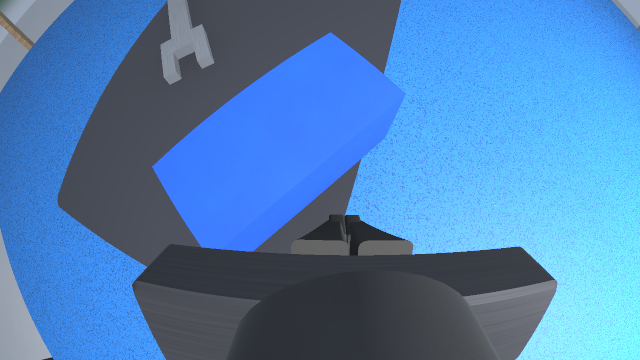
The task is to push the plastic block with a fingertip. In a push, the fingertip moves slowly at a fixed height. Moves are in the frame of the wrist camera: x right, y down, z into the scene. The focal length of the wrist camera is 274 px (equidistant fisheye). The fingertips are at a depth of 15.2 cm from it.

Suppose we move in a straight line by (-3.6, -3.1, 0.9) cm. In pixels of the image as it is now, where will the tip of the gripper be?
(281, 172)

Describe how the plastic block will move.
It slides, and turns clockwise by about 20° (seen from above).
